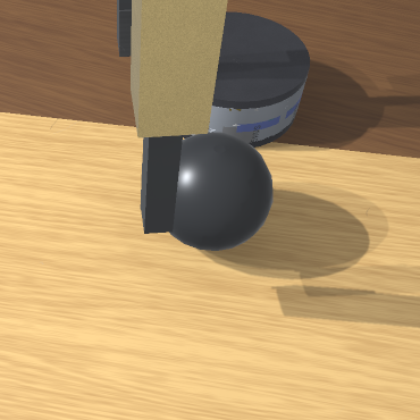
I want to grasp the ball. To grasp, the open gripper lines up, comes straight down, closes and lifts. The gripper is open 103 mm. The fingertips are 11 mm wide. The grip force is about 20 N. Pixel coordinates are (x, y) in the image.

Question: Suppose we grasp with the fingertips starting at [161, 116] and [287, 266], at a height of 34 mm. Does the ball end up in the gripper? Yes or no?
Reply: Yes
